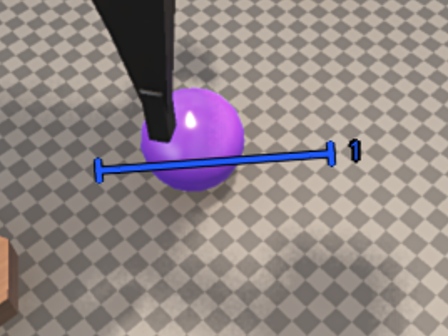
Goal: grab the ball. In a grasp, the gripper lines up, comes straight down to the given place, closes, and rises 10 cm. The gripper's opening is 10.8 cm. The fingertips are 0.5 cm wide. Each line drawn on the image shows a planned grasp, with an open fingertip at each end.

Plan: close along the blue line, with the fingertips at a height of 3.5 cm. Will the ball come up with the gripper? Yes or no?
No
